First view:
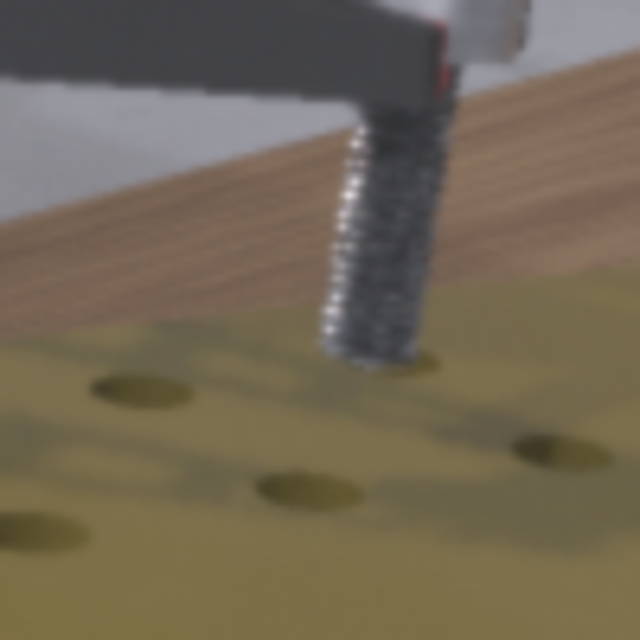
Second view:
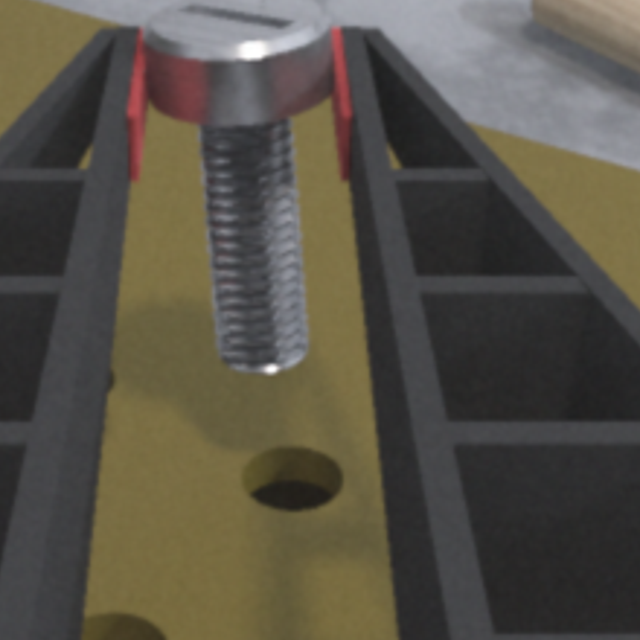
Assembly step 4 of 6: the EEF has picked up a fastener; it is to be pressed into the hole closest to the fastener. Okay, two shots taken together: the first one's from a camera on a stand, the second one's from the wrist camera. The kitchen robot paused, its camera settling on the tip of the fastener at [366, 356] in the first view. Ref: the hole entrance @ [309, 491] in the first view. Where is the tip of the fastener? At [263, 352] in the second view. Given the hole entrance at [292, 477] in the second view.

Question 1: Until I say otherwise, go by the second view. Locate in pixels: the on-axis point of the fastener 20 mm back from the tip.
[246, 140]
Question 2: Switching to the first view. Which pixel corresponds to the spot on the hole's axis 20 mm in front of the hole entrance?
[326, 242]
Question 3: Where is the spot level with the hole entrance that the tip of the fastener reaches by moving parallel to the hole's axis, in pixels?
[356, 489]
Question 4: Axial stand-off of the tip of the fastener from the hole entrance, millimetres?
10.9 mm
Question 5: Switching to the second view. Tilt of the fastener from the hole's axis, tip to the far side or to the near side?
near side
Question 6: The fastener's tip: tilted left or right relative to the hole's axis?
right
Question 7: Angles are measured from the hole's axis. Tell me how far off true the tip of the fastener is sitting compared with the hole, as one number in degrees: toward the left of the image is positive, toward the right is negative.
-4°
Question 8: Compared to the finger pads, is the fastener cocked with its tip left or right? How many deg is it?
4 deg right
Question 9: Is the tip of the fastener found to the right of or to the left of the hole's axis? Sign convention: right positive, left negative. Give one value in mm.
-2.7
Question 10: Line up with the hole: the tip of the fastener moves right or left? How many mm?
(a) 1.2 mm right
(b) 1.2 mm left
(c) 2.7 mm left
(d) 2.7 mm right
d
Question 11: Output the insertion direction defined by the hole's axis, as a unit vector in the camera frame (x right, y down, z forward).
[0.00, 0.91, 0.41]
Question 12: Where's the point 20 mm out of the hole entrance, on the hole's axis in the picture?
[295, 281]
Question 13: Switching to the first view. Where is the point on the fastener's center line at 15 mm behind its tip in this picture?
[397, 164]
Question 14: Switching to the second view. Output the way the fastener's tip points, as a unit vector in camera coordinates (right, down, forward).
[0.08, 0.93, 0.35]
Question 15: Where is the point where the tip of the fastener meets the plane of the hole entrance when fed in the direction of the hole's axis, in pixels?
[262, 455]
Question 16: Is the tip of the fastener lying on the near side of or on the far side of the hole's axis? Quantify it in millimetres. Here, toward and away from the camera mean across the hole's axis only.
3.0 mm to the far side
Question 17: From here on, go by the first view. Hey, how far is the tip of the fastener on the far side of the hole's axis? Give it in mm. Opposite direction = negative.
1.4
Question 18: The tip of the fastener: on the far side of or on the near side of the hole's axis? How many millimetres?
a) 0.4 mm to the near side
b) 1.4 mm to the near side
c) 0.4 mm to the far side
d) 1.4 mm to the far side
d
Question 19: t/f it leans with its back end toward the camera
false
